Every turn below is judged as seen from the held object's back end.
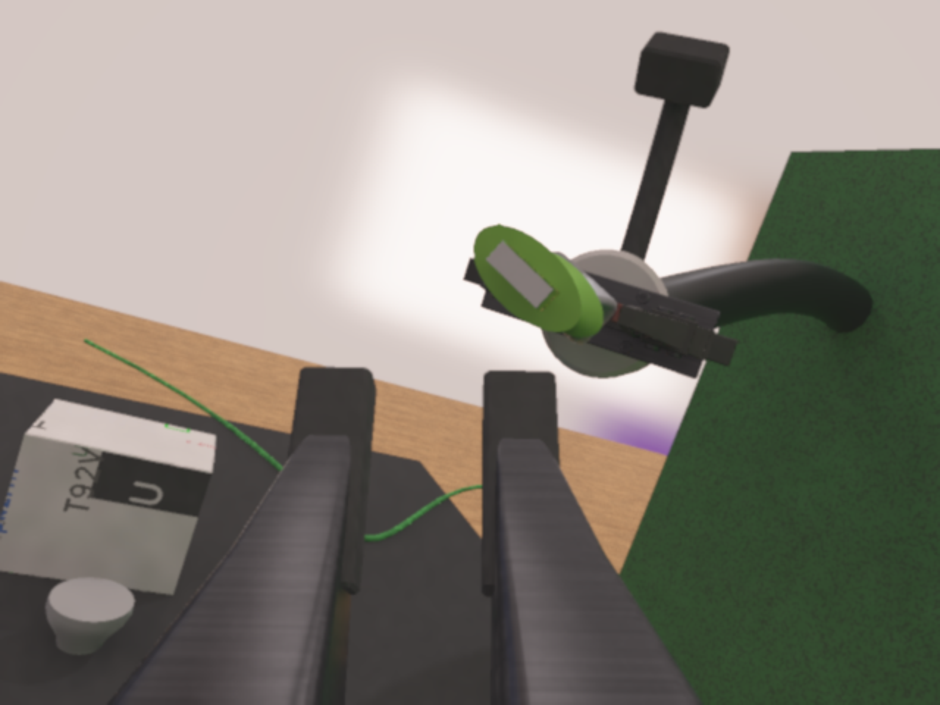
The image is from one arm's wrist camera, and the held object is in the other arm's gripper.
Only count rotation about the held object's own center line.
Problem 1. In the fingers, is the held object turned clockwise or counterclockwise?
counterclockwise
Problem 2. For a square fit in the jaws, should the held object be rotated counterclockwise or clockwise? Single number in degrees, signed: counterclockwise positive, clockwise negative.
-25.2
